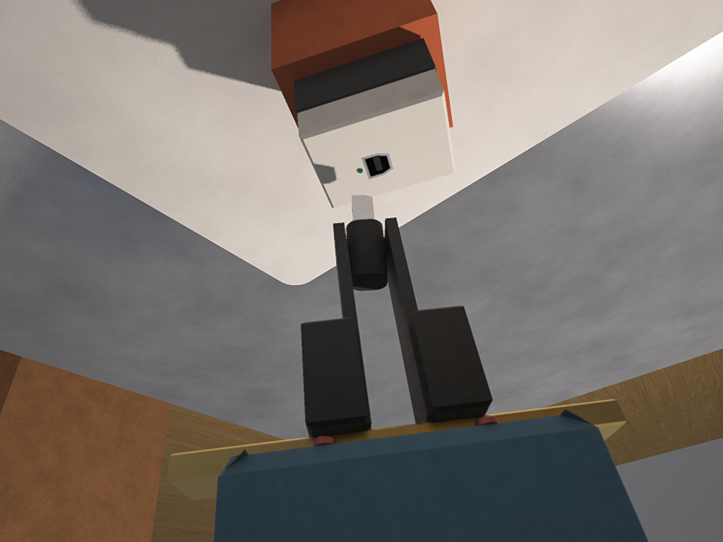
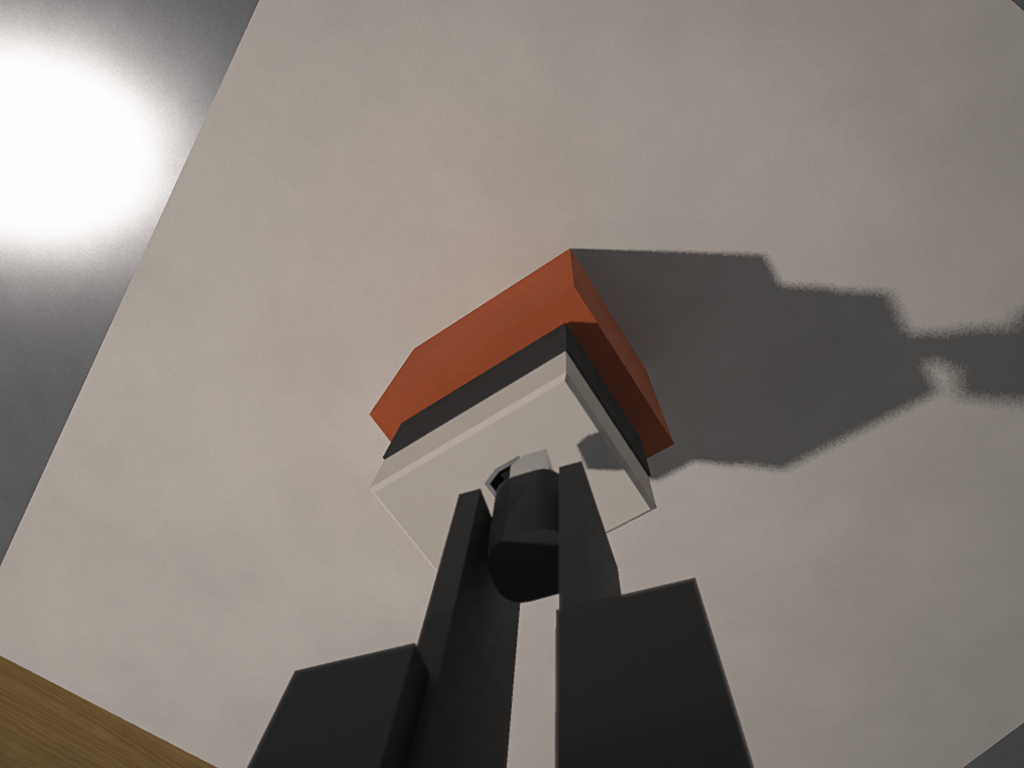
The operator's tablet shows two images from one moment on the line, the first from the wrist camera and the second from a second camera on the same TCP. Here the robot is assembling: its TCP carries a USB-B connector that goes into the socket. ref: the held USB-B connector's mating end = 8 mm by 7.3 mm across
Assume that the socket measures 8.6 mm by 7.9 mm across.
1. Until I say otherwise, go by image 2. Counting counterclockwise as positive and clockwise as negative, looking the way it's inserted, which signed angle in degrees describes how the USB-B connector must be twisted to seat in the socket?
15°

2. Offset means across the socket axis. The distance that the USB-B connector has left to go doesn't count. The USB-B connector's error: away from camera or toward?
Toward the camera.

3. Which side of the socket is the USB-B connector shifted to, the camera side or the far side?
The camera side, 9.3 mm.

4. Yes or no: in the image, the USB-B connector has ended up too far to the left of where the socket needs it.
No

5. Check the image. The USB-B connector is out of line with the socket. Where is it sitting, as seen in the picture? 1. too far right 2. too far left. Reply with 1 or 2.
1

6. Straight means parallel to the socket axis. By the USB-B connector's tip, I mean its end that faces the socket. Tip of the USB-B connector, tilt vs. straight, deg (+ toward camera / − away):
-6°

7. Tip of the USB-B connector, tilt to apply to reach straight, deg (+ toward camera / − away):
6°
